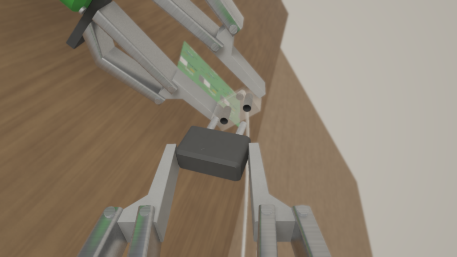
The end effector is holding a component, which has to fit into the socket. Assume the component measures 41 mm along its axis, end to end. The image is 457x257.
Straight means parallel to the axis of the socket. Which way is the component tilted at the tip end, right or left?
Right
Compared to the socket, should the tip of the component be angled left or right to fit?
Left.
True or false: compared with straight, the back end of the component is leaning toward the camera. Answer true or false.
false
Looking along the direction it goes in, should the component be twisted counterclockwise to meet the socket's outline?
Yes.
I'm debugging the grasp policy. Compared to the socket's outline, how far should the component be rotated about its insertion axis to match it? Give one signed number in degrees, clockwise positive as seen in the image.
-36°
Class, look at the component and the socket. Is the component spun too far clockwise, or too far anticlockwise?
clockwise
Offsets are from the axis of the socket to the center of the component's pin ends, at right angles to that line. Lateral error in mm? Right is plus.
-2.4 mm
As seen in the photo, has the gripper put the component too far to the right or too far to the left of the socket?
It has put it too far to the left.
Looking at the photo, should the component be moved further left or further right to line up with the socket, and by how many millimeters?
Further right, 2.4 mm
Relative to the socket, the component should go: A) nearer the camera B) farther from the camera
A
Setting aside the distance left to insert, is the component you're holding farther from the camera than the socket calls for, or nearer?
Farther
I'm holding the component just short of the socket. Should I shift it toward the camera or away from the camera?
I should shift it toward the camera.
